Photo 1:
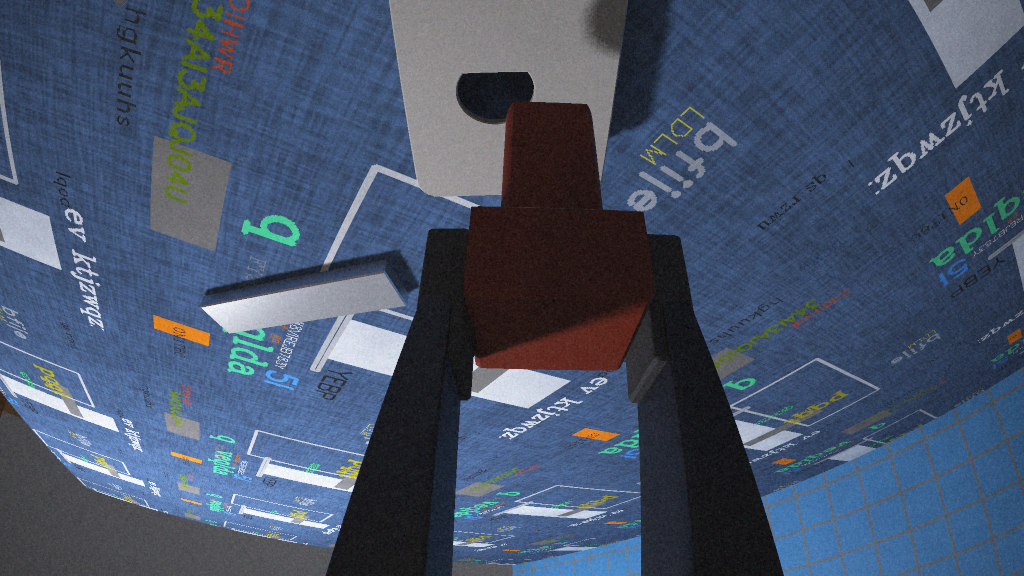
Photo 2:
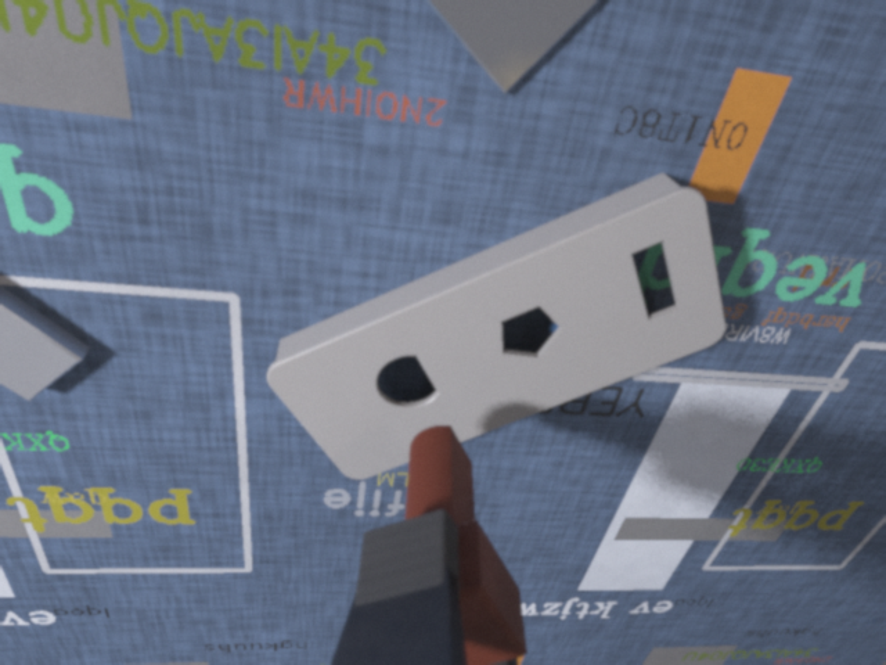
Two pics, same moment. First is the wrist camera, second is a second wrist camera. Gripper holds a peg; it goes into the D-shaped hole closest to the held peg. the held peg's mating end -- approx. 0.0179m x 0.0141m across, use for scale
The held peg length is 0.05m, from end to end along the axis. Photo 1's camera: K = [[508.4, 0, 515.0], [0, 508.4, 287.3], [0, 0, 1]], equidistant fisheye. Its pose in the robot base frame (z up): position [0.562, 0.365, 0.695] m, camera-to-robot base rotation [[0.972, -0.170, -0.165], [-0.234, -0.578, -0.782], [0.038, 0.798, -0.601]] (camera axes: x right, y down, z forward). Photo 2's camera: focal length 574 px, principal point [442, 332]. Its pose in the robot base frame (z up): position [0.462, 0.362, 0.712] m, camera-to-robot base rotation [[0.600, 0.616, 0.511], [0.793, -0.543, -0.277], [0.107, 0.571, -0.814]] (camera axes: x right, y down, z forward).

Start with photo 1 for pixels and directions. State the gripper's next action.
Tilt the peg's tail end 4 degrees right and 5 degrees towards the camera, pivoting on its tip. Shift the peg 0.0113 m left and 0.0025 m away from the camera. Then guide it straight in.
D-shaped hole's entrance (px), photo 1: [495, 92]
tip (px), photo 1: [549, 120]
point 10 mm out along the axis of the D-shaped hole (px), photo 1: [496, 114]
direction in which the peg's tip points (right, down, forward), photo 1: [0.03, -0.85, 0.53]
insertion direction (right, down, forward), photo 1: [-0.04, -0.80, 0.60]
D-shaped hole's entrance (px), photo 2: [410, 382]
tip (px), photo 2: [443, 449]
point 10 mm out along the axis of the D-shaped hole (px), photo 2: [412, 406]
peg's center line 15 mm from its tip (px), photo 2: [443, 494]
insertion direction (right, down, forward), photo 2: [-0.11, -0.57, 0.81]
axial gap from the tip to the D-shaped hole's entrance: 0.0176 m
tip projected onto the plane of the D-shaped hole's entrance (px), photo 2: [437, 404]
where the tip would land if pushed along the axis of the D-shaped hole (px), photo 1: [542, 79]
